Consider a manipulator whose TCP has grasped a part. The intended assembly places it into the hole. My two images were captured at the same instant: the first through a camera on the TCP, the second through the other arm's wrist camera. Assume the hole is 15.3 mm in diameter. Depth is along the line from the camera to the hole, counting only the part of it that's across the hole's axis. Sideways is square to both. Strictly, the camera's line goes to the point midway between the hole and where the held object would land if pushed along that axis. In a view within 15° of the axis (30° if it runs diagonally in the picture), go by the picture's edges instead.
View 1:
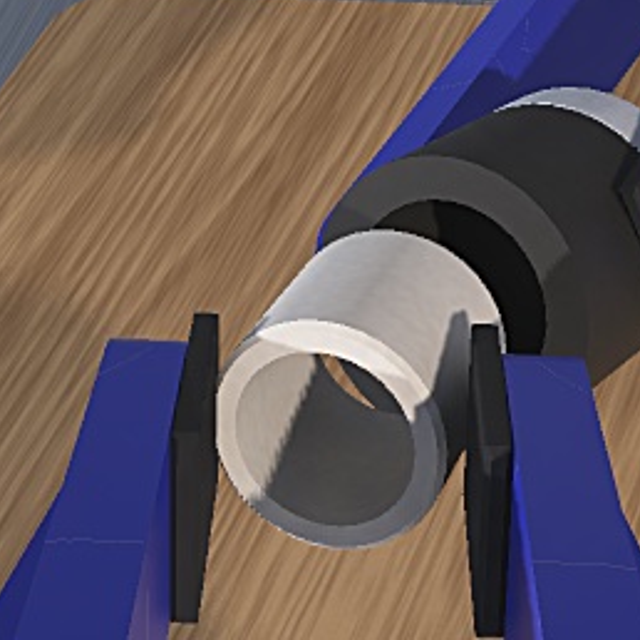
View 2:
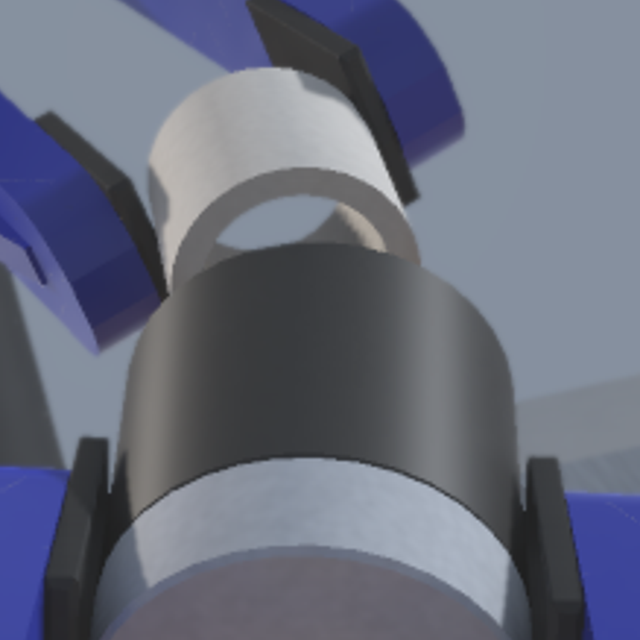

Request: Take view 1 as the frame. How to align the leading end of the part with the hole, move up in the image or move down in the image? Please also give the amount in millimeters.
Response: Down, 0.1 mm
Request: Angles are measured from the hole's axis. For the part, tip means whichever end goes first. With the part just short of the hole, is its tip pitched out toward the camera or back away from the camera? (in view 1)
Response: Back away from the camera
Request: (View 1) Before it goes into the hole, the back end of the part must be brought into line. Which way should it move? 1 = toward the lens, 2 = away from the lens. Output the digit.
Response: 2
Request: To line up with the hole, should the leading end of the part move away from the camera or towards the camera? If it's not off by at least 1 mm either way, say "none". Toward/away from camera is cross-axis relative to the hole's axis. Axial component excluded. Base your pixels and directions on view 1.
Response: Away
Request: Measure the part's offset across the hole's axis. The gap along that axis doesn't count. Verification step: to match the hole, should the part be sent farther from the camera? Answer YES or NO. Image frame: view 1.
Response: YES
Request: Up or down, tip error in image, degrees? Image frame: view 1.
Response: Up 11°
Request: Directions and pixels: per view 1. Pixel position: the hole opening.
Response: [447, 304]
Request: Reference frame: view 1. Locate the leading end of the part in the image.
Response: [394, 336]
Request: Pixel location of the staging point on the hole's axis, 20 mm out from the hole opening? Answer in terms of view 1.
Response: [303, 395]
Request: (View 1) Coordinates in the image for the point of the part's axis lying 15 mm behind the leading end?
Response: [325, 437]
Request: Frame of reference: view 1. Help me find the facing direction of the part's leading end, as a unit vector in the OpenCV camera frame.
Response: [0.36, -0.26, 0.90]
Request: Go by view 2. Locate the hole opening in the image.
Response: [319, 401]
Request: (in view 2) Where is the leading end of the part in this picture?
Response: [296, 282]
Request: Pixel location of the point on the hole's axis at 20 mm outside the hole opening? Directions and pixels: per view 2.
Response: [326, 199]
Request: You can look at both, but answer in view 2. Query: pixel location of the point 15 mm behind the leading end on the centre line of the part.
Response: [262, 173]
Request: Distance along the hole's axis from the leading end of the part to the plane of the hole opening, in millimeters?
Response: 10.2 mm
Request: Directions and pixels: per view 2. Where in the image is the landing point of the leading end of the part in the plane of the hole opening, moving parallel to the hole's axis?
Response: [291, 391]
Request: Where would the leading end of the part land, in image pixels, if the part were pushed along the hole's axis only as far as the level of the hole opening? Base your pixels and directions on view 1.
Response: [464, 292]
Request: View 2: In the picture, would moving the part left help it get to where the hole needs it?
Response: No
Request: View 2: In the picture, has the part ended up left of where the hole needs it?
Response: Yes
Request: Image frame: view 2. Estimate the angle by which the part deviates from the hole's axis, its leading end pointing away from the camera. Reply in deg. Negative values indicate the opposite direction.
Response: -8
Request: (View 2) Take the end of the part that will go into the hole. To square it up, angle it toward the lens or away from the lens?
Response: Away from the lens
